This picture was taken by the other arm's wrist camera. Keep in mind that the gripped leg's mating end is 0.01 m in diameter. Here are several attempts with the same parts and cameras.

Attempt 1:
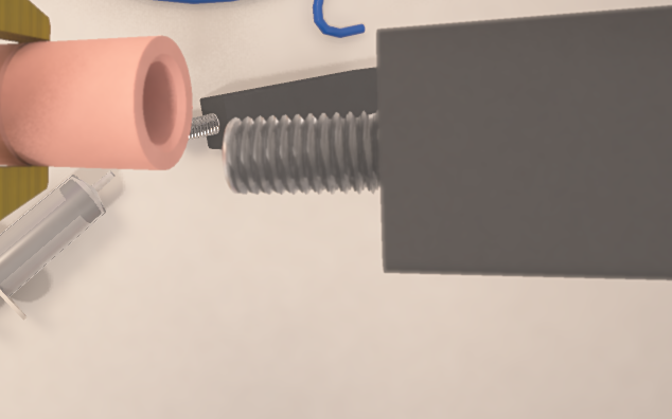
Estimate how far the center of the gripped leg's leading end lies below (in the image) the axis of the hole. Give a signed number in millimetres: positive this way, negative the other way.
6.9
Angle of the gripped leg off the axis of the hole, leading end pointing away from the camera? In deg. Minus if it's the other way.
-1
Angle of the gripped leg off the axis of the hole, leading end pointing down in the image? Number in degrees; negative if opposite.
3
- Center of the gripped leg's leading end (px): [234, 156]
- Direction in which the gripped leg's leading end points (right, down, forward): [-0.94, 0.03, 0.35]

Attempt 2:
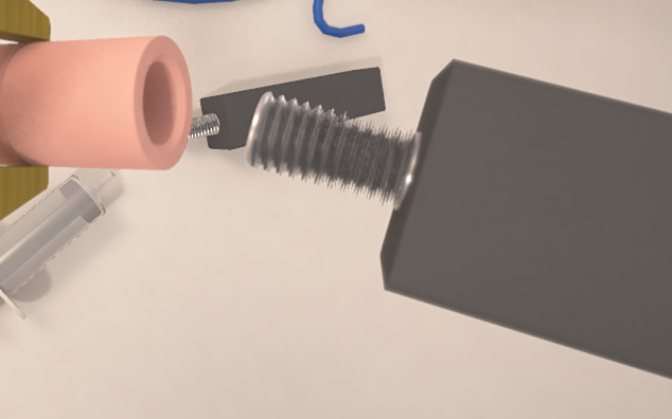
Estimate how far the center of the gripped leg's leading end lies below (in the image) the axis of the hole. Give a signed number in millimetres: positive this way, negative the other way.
3.3
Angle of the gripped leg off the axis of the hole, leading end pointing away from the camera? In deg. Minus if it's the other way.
-8
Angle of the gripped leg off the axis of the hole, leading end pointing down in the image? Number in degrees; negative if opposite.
-15
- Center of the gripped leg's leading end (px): [256, 128]
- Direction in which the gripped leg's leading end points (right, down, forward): [-0.94, -0.27, 0.22]

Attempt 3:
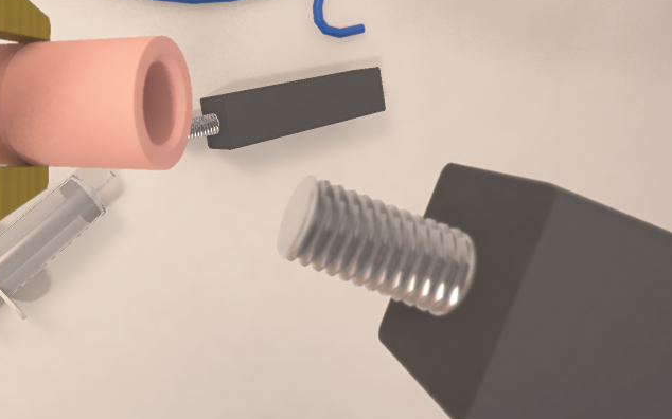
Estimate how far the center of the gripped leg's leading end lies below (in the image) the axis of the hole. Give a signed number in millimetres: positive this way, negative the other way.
13.3
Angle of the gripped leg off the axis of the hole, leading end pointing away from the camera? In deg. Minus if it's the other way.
-28
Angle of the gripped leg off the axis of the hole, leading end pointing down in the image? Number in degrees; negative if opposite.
-19
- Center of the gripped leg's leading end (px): [293, 215]
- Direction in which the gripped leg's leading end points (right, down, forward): [-0.93, -0.35, -0.10]

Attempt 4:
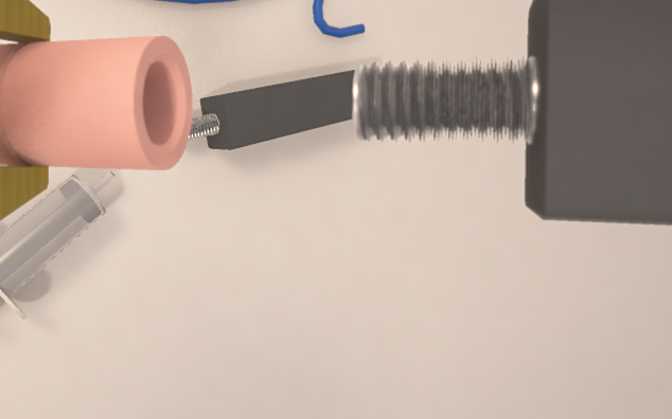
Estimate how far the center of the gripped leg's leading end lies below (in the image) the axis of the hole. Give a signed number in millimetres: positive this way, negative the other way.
0.0
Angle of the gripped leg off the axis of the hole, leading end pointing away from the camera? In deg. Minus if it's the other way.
0
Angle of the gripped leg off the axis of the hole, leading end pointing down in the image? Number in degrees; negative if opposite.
0
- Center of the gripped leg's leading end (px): [358, 101]
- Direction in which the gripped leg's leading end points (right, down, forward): [-0.93, -0.02, 0.37]

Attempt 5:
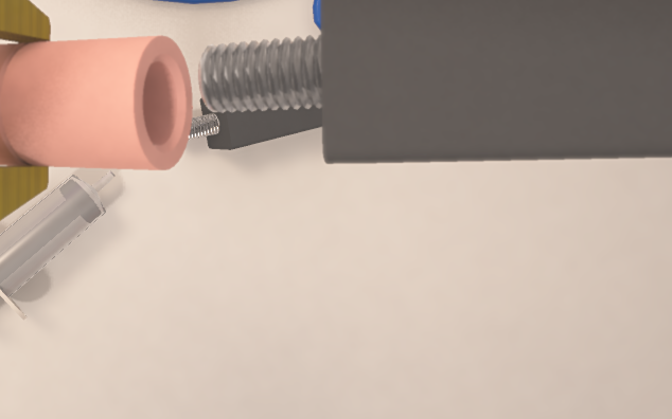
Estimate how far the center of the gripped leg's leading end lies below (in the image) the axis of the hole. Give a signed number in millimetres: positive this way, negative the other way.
-3.3
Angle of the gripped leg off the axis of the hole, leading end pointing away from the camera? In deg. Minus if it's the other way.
2
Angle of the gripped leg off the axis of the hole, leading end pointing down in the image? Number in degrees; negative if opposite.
2
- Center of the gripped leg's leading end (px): [211, 79]
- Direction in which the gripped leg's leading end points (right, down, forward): [-0.91, 0.02, 0.41]

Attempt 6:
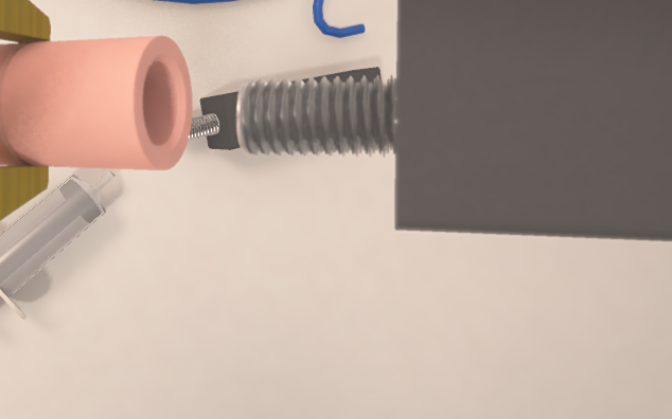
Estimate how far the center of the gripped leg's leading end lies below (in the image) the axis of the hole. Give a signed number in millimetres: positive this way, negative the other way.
1.9
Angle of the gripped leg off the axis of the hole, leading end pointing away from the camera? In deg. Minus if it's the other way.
-2
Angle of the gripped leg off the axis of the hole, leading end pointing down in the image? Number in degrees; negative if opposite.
0
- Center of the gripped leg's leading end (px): [246, 117]
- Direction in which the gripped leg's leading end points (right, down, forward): [-0.94, -0.01, 0.34]

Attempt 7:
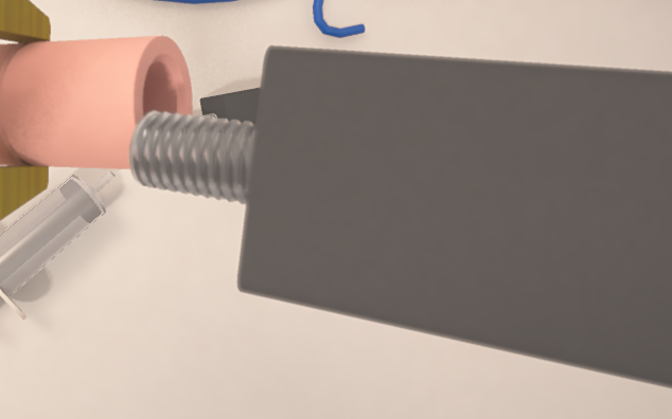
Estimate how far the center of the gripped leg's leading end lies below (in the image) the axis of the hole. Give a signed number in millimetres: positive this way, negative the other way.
6.0
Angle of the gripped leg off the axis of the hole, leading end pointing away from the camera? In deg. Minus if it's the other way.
4
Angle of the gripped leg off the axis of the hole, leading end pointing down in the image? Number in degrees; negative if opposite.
-6
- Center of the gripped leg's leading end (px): [148, 148]
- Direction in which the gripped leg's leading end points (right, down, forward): [-0.89, -0.12, 0.44]

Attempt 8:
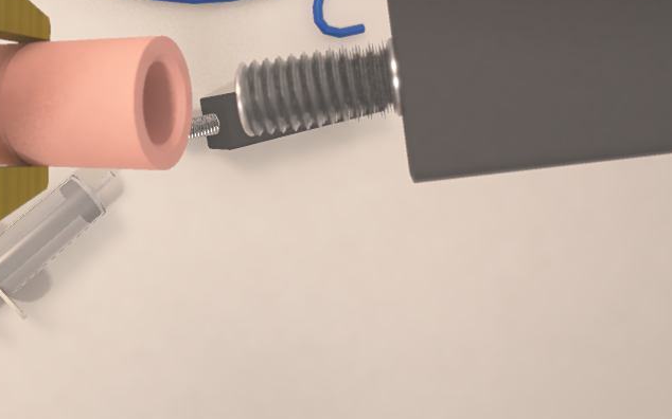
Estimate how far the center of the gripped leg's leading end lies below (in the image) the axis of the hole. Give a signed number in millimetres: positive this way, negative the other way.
-0.4
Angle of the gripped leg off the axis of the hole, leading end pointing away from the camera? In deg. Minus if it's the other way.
-6
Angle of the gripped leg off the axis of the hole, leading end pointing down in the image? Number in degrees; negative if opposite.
8
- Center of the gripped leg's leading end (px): [244, 99]
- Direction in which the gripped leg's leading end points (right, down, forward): [-0.95, 0.12, 0.27]
